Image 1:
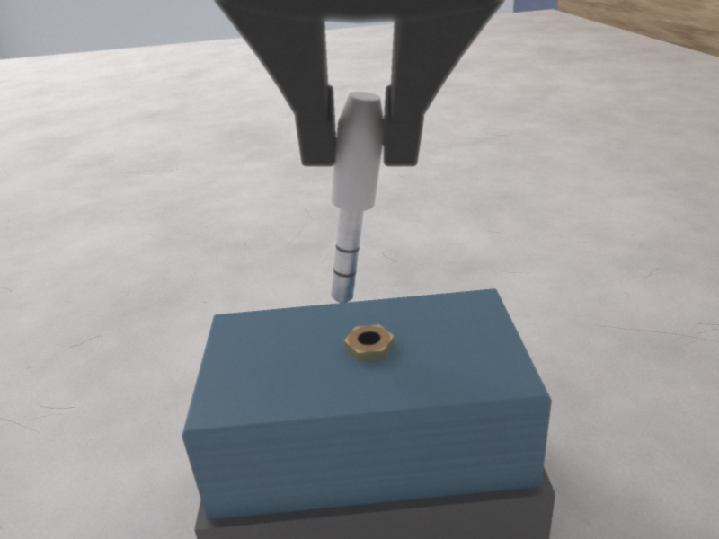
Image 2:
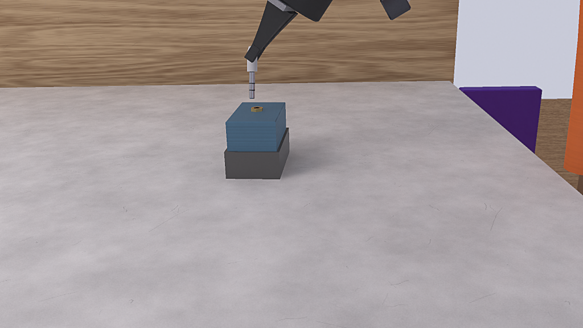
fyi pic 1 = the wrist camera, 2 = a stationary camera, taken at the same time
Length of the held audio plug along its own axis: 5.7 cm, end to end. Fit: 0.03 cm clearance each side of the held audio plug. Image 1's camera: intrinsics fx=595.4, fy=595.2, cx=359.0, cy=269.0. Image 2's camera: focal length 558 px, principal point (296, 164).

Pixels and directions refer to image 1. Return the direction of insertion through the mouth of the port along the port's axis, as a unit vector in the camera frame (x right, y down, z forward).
[0.07, 0.86, 0.50]
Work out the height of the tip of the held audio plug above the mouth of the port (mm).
12.0
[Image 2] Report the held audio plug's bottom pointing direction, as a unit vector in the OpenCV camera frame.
[-0.02, 0.99, 0.16]
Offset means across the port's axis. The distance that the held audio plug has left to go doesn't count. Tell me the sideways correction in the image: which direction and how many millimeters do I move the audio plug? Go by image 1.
Right, 6.7 mm
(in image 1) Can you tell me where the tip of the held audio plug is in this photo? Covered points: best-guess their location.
(341, 298)
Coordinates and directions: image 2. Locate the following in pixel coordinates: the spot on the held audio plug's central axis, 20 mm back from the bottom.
(252, 80)
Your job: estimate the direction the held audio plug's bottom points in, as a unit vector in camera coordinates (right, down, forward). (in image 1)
[-0.11, 0.85, 0.51]
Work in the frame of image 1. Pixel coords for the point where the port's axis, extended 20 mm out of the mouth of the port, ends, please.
(364, 278)
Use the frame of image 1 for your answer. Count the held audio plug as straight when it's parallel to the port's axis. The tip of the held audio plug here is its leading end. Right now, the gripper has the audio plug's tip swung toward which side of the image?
Left
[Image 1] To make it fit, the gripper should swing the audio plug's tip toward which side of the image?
Right
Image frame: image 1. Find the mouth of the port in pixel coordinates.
(369, 338)
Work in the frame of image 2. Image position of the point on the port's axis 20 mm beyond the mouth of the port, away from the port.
(256, 90)
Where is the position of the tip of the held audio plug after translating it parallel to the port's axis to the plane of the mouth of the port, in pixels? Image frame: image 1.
(345, 332)
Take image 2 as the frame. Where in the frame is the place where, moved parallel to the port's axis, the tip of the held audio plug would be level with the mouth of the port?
(252, 109)
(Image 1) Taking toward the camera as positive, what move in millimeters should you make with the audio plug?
3.8 mm
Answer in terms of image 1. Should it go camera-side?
Yes.
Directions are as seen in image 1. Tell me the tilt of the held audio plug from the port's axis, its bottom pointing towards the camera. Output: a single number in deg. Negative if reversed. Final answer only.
-1
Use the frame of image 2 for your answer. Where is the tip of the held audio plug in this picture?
(252, 98)
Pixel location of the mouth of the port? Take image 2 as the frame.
(256, 107)
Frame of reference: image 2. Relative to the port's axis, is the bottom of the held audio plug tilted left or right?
Left
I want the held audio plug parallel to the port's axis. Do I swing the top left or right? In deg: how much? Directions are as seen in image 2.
3° left
